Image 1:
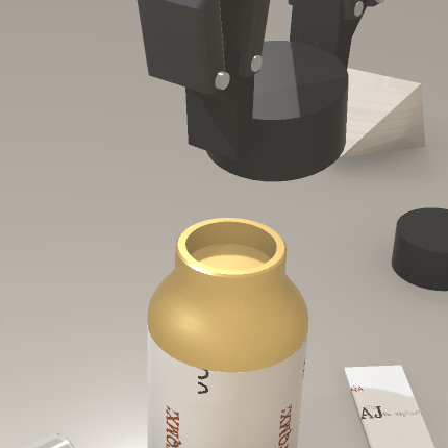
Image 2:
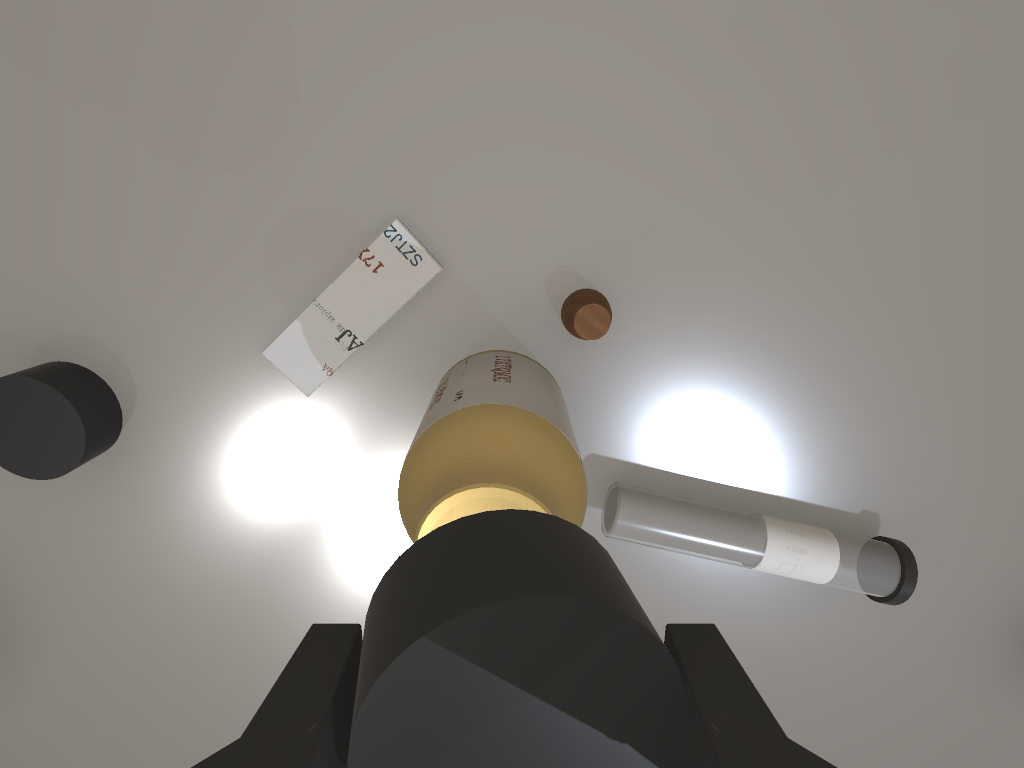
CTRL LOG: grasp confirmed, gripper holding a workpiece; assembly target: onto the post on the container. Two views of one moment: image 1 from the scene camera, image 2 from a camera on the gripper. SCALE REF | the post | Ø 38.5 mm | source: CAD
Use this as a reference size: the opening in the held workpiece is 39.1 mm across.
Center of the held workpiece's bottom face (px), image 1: (274, 139)
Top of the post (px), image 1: (231, 244)
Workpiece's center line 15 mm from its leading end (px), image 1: (274, 98)
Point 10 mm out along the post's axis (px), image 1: (232, 220)
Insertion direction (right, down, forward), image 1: [-0.01, 0.84, 0.54]
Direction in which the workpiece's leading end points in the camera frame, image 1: [0.07, 0.75, 0.65]
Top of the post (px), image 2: (489, 552)
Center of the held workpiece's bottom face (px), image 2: (500, 628)
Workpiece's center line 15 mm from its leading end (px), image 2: (515, 701)
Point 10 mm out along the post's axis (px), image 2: (487, 577)
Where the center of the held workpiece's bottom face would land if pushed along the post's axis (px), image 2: (504, 492)
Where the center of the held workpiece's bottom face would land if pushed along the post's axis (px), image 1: (265, 266)

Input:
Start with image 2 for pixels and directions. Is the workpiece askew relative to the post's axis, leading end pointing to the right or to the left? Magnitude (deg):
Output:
9° left

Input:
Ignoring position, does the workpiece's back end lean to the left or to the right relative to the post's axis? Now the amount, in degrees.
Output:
9° right

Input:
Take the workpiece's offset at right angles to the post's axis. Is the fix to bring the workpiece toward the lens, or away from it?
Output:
Away from the lens, 17.2 mm.

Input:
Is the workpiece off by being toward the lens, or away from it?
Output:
Toward the lens, 17.2 mm.

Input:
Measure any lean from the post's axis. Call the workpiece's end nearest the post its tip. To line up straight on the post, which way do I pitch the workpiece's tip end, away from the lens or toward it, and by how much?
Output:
Toward the lens, 2°

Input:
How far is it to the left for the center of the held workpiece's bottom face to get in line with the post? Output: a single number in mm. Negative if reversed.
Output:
+3.0

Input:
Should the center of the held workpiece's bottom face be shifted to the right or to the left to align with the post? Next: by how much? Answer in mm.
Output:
3.0 mm left

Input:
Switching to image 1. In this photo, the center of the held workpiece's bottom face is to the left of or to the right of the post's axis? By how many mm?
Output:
12.2 mm right

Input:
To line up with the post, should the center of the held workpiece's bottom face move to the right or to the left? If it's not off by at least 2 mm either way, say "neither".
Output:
Left

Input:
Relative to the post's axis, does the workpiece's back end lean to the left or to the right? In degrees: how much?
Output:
4° left
